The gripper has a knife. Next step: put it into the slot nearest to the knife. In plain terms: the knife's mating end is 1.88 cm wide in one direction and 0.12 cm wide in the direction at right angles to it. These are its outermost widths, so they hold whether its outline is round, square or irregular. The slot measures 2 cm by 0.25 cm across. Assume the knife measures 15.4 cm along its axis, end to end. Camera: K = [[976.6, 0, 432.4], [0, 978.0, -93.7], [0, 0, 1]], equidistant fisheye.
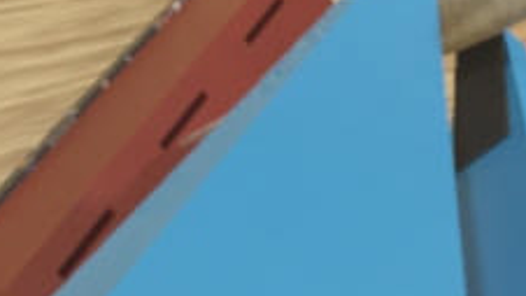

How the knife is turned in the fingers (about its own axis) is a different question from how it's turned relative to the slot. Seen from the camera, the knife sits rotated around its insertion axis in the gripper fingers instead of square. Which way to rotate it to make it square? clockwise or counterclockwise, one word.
counterclockwise
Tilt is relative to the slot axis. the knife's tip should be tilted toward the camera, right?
yes
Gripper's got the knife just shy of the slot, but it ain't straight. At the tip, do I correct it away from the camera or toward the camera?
Toward
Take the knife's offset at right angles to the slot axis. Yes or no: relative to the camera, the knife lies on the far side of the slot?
No
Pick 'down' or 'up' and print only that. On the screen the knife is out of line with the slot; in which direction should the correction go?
up
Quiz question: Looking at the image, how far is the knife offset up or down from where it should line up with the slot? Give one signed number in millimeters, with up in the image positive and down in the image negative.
-3.6 mm
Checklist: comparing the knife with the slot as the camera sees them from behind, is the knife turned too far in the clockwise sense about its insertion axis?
Yes
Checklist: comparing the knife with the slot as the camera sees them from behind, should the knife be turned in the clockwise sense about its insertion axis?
No
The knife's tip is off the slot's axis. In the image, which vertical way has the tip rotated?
Down
